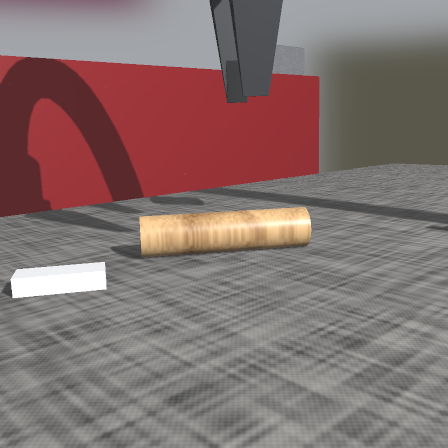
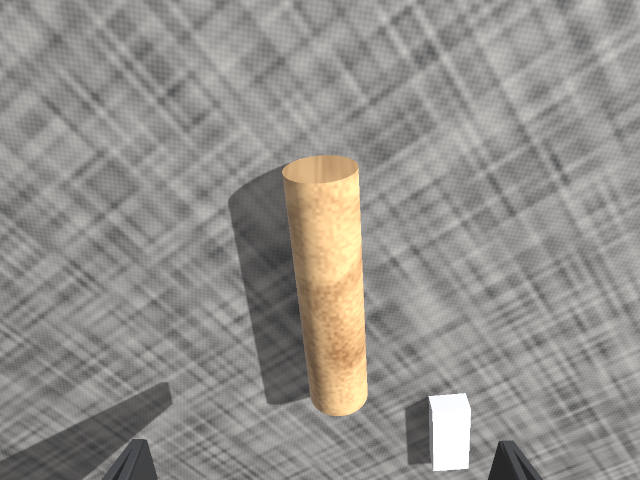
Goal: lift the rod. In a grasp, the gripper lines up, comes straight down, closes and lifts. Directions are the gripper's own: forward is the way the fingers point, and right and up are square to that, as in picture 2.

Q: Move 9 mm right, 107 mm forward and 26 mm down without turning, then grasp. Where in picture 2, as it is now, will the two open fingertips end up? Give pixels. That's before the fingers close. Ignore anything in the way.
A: [248, 294] and [431, 294]

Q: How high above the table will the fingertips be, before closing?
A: 3 mm

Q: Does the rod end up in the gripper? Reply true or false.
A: true

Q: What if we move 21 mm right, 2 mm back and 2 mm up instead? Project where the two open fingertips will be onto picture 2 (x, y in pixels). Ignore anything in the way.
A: [231, 462] and [580, 464]

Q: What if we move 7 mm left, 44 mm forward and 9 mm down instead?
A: [175, 363] and [428, 364]

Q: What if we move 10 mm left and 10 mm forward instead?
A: [128, 426] and [445, 427]

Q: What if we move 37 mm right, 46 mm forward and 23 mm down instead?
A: [303, 386] and [543, 387]

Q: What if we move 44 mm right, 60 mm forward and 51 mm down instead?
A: [320, 409] and [529, 410]

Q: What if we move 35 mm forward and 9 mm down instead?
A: [190, 383] and [455, 383]
